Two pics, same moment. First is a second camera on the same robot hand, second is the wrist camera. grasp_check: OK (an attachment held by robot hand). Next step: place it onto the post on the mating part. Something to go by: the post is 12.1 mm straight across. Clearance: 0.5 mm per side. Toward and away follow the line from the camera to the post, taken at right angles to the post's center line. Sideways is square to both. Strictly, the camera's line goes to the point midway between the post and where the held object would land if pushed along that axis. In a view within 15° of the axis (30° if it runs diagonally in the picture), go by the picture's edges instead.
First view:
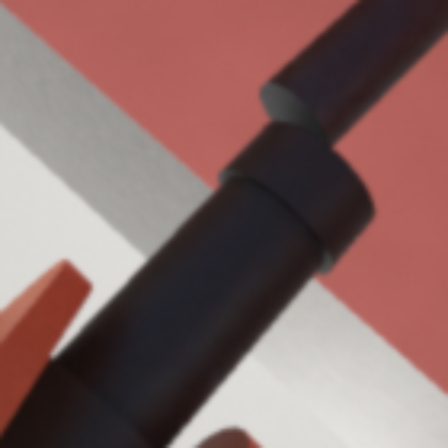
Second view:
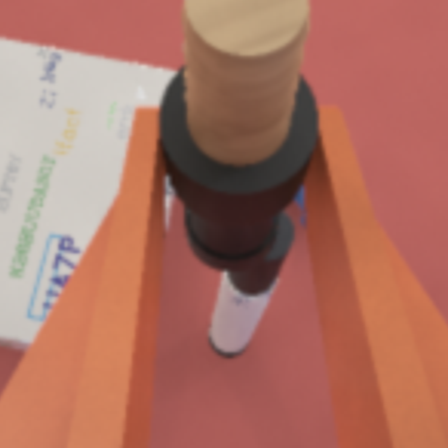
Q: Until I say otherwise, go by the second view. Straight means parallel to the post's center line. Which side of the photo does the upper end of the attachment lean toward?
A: The left.
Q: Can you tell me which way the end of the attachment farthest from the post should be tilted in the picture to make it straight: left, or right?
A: Right
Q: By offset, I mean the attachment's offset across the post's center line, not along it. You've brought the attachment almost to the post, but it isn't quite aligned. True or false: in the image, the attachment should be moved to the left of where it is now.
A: False
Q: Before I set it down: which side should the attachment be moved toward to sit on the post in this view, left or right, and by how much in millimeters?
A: Right, 7.0 millimeters
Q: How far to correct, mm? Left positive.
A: -7.0 mm
